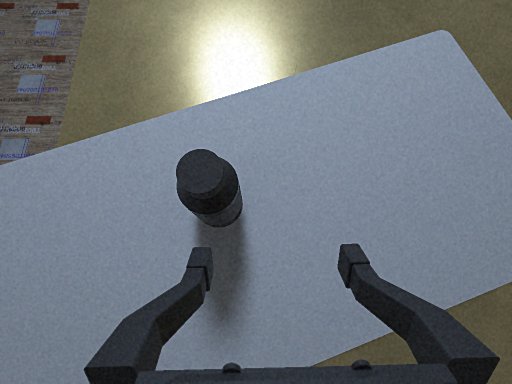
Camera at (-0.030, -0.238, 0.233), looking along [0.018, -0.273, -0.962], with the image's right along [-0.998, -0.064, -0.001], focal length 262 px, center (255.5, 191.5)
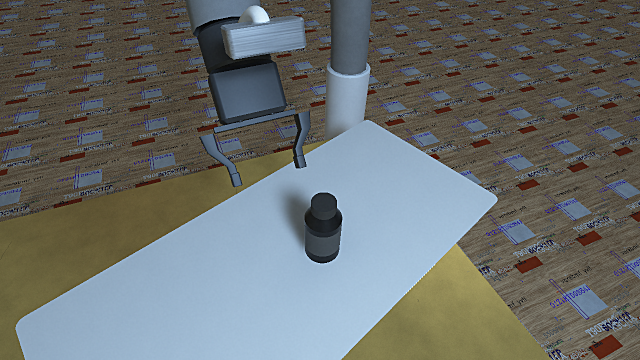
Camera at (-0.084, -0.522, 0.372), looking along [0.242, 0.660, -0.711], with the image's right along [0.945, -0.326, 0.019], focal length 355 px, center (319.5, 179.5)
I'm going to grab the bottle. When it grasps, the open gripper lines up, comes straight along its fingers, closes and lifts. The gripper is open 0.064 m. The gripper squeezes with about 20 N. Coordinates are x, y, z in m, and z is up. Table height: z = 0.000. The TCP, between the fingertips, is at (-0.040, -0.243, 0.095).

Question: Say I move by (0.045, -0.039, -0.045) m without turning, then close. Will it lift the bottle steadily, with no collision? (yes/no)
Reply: yes

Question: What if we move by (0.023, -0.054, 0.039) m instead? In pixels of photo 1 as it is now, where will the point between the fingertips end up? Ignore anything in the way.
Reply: (233, 121)

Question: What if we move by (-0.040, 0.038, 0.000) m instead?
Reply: (357, 347)

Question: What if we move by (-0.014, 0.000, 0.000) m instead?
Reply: (302, 259)

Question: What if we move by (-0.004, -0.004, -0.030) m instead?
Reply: (279, 253)

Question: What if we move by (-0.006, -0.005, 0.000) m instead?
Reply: (287, 248)

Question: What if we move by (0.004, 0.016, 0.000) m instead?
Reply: (266, 290)

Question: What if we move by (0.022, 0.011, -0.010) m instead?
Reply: (231, 277)
